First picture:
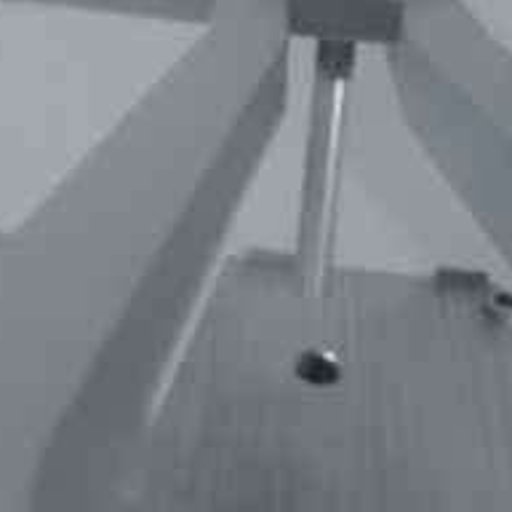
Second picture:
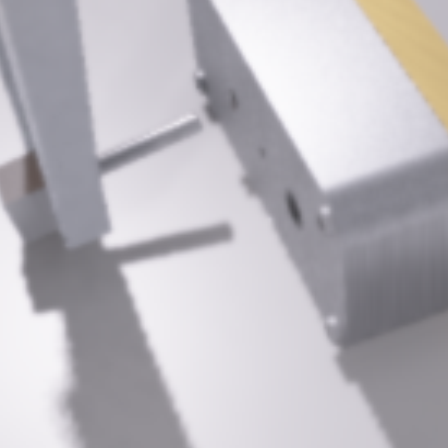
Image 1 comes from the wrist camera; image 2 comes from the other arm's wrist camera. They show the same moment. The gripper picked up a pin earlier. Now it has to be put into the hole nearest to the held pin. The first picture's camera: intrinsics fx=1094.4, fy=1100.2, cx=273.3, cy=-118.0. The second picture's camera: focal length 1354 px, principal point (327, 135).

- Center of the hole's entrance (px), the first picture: (318, 367)
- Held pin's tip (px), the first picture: (310, 296)
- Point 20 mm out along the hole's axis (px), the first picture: (335, 215)
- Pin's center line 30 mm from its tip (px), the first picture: (336, 43)
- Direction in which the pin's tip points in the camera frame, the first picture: [-0.10, 0.99, 0.09]
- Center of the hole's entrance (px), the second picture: (233, 99)
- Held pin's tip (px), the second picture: (199, 121)
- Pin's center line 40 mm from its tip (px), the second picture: (24, 199)
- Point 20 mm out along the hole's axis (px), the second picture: (144, 127)
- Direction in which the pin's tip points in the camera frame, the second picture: [0.90, -0.41, 0.13]
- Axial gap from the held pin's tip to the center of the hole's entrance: 8.4 mm
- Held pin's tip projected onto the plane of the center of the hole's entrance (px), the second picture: (236, 109)
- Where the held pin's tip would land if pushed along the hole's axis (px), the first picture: (303, 358)
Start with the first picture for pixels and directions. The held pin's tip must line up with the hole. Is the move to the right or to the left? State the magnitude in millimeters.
Right, 1.9 mm
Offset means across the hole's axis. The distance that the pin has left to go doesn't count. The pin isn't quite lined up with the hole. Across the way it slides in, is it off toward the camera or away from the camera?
away
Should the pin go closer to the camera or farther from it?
Closer
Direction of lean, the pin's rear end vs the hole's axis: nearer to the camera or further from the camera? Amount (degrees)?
Further, 9°
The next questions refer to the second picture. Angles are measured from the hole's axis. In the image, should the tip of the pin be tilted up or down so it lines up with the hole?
down
